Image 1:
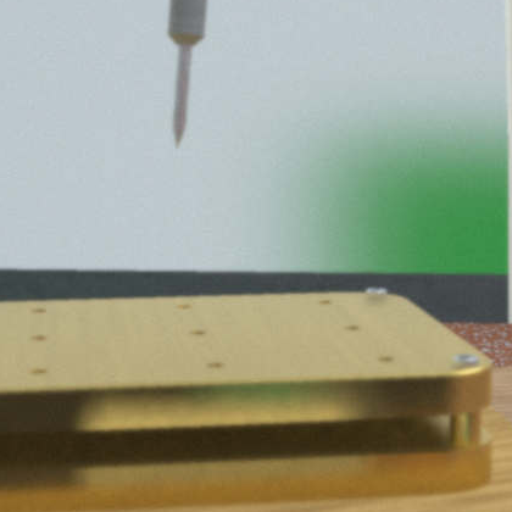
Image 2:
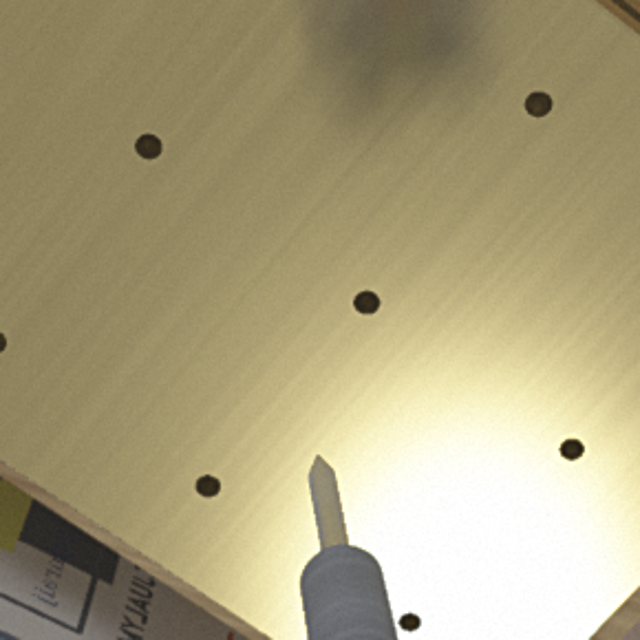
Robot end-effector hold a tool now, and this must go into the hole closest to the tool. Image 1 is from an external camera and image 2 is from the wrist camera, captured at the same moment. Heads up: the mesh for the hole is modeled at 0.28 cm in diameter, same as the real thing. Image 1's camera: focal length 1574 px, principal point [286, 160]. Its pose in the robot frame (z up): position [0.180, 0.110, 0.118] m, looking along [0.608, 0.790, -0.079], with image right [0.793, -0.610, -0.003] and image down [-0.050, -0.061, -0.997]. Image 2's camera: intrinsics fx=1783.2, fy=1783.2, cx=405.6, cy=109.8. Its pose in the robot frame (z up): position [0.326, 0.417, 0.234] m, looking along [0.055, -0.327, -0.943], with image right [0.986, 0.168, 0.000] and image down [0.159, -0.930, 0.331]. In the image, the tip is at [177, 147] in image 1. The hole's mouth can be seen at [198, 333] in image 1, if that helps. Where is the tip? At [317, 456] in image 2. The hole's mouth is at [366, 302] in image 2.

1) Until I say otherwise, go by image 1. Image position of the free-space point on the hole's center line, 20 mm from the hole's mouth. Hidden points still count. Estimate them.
[197, 220]
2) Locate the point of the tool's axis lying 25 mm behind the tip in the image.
[188, 5]
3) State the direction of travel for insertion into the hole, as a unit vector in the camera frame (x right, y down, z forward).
[0.00, 1.00, 0.08]
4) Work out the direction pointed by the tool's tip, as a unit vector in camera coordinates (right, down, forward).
[-0.07, 1.00, -0.04]
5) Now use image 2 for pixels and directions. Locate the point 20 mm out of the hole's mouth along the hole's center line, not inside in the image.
[362, 395]
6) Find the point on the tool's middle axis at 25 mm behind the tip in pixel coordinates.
[349, 622]
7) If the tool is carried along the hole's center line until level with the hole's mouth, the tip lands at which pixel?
[332, 291]
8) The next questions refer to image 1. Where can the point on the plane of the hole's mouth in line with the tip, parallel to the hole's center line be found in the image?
[179, 334]
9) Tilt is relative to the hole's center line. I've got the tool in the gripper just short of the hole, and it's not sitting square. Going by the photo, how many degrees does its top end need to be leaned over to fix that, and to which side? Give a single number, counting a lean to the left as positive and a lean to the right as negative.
5°
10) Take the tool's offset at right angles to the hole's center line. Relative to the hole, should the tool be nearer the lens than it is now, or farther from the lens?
Farther
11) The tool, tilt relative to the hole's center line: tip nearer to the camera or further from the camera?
Nearer
